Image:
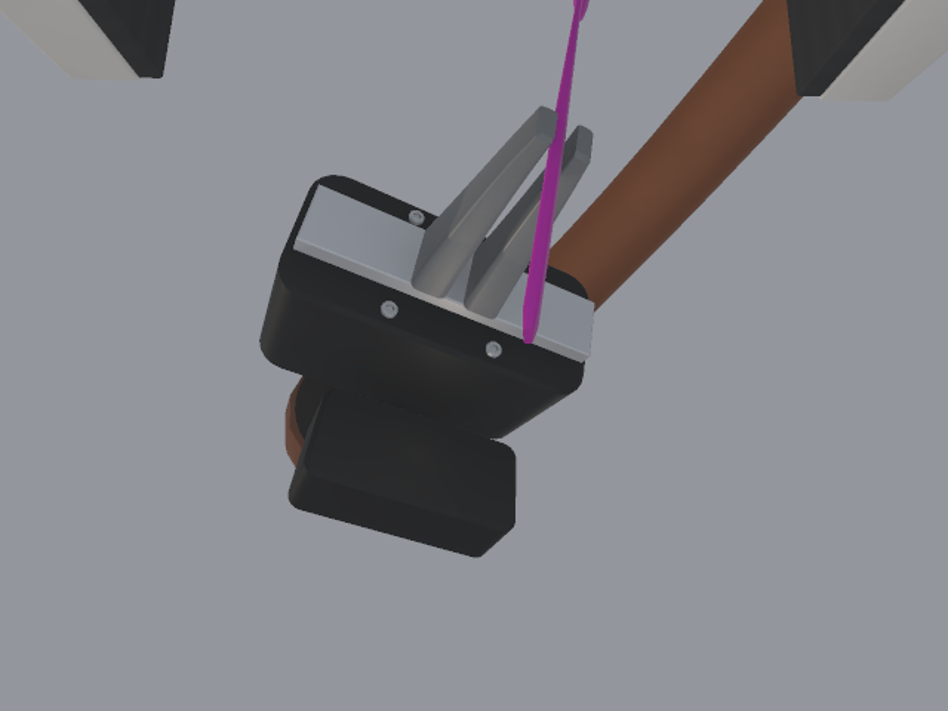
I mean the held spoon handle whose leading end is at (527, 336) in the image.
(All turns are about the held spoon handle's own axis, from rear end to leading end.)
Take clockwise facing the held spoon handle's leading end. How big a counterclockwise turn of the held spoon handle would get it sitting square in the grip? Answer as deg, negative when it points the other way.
-29.4
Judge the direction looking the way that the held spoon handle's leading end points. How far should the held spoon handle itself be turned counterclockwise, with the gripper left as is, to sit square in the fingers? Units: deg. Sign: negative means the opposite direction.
29.4
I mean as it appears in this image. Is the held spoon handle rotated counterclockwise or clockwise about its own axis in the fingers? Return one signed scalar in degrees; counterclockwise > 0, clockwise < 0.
29.4
